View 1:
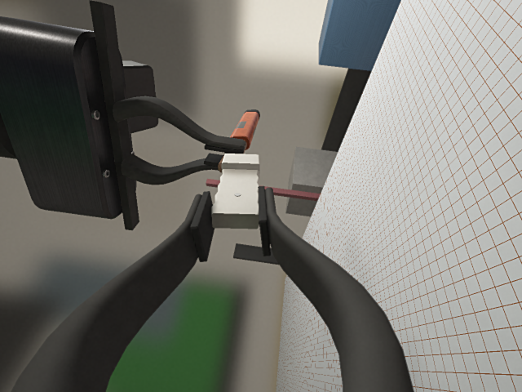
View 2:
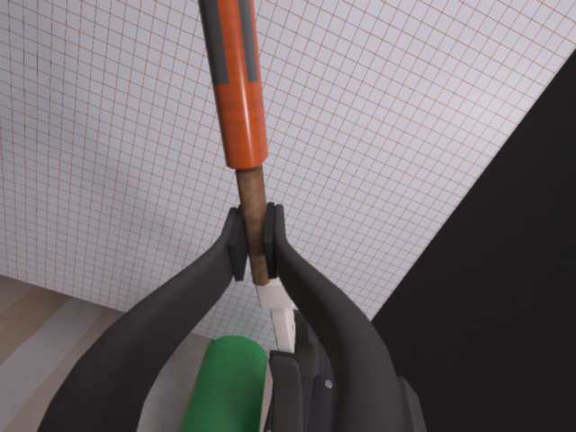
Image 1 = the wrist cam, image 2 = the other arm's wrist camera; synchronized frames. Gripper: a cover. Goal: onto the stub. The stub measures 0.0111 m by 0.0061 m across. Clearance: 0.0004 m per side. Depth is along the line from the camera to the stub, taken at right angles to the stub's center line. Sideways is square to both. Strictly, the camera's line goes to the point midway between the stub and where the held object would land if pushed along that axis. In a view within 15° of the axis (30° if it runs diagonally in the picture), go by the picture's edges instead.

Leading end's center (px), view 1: (241, 165)
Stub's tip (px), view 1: (227, 169)
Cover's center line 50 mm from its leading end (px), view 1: (235, 217)
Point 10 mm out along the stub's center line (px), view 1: (223, 176)
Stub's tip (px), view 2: (263, 278)
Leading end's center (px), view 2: (275, 266)
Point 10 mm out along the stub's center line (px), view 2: (266, 298)
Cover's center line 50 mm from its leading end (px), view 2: (287, 341)
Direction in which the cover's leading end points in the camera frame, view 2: [-0.09, -0.84, -0.54]
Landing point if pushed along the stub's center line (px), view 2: (275, 264)
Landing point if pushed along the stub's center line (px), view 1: (242, 164)
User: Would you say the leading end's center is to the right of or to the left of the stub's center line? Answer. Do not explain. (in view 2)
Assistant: Right
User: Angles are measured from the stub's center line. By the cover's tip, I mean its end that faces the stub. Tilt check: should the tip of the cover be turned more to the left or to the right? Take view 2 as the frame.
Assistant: right
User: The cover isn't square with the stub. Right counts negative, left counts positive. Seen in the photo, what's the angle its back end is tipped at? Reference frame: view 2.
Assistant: -3°
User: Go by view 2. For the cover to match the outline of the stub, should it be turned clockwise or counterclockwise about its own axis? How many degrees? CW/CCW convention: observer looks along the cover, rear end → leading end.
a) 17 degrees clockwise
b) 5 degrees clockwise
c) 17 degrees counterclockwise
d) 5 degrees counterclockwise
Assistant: d
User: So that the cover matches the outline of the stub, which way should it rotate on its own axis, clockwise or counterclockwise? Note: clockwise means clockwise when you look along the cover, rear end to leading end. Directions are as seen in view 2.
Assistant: Counterclockwise
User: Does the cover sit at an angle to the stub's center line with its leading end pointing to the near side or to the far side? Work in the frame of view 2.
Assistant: Near side
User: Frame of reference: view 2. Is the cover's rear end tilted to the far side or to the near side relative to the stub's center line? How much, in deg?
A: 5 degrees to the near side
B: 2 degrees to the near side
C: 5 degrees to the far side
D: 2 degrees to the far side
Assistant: C
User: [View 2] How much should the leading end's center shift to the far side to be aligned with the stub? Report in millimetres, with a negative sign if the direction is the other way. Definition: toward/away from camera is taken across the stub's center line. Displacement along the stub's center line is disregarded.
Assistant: -7.3
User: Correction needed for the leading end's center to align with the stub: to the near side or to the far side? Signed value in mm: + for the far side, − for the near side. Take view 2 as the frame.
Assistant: -7.3
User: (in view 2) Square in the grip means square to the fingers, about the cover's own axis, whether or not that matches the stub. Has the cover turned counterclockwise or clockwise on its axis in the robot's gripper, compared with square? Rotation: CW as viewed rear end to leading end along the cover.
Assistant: Clockwise
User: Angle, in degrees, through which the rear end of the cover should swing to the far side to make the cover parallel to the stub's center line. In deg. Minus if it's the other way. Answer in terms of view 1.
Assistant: 3
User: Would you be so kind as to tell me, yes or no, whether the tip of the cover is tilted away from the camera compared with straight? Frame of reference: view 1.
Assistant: Yes
